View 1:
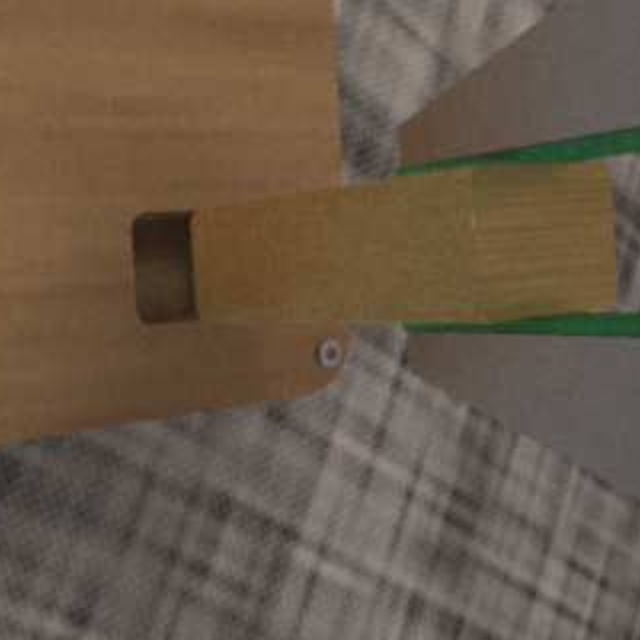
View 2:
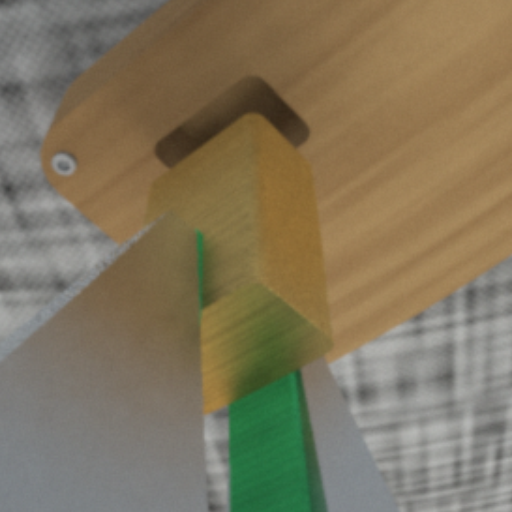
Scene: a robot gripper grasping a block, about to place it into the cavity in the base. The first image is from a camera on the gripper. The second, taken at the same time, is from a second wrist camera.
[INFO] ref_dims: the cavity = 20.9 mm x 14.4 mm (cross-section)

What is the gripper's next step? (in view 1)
It's lined up and straight, so guide it straight in.
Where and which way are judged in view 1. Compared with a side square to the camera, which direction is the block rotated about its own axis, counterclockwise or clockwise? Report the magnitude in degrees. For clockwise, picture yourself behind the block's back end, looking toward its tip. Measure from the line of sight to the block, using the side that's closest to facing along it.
0°
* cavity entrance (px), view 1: (197, 265)
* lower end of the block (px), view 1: (257, 261)
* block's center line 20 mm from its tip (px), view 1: (417, 249)
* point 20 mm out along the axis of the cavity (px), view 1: (330, 255)
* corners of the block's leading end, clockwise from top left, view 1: (189, 208), (314, 203), (320, 310), (197, 324)
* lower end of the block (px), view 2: (230, 180)
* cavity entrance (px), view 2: (231, 142)
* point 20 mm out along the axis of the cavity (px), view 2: (227, 226)
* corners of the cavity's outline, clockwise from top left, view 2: (147, 149), (253, 69), (316, 134), (211, 207)
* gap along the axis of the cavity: 10 mm
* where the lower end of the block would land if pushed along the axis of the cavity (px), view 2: (232, 141)
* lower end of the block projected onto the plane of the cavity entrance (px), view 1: (196, 265)
